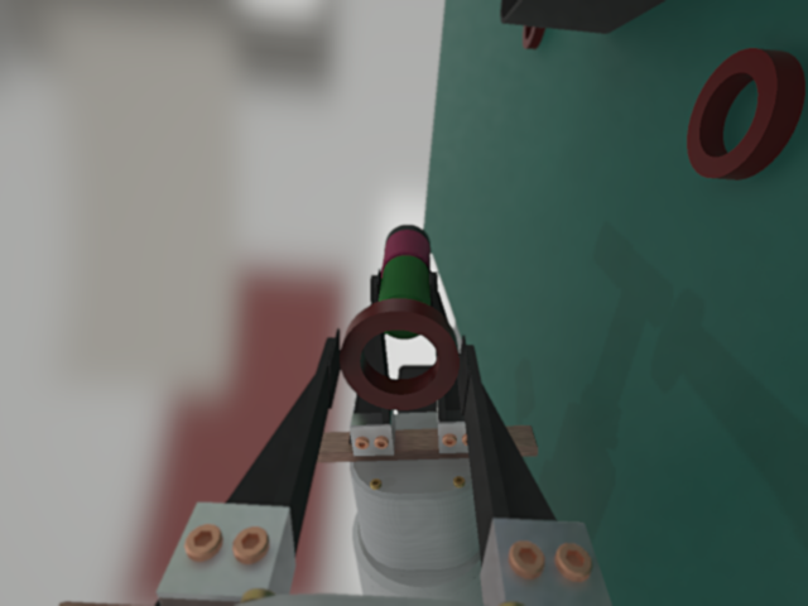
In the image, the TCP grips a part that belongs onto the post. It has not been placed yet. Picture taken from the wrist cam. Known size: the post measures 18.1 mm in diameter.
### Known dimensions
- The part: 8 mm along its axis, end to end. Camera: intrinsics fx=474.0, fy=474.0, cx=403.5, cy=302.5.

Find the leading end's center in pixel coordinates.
[400, 348]
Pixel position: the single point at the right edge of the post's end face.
[424, 322]
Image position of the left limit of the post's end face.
[382, 319]
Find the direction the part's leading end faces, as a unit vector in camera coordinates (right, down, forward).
[0.05, -0.47, 0.88]
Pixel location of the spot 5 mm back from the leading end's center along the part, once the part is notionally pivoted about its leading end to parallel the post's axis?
[400, 357]
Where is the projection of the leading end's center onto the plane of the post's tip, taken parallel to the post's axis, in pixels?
[401, 336]
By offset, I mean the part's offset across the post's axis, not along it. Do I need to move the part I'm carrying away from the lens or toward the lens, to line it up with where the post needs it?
I need to move it toward the lens.
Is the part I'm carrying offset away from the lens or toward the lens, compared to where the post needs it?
It's offset away from the lens.
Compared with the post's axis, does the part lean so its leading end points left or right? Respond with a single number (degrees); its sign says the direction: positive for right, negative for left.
+1
